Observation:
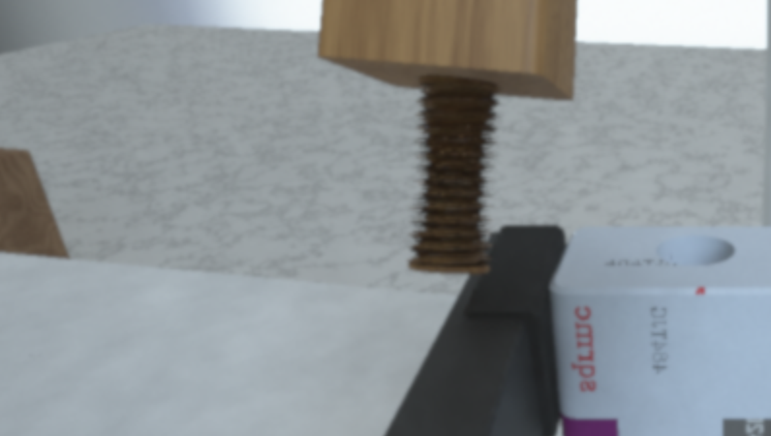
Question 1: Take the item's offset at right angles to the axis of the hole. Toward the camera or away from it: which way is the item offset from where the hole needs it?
Toward
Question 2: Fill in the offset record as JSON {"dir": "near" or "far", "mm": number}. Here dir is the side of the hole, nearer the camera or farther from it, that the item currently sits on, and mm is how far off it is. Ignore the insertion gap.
{"dir": "near", "mm": 11.8}
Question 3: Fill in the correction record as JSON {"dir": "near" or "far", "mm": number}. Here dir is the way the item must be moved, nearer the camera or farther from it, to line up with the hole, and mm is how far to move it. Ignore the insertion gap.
{"dir": "far", "mm": 11.8}
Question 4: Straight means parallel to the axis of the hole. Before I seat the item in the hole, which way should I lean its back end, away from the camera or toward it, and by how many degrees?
Toward the camera, by 18 degrees.
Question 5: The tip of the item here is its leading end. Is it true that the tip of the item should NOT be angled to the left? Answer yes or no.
yes
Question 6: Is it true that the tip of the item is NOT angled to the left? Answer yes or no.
no
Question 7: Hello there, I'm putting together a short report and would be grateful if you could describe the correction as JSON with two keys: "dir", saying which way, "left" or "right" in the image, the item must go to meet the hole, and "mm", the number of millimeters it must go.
{"dir": "right", "mm": 32.5}
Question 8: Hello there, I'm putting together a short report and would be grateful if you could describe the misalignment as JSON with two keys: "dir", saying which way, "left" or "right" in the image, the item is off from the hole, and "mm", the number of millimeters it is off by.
{"dir": "left", "mm": 32.5}
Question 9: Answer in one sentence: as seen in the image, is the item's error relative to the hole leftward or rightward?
Its error is leftward.
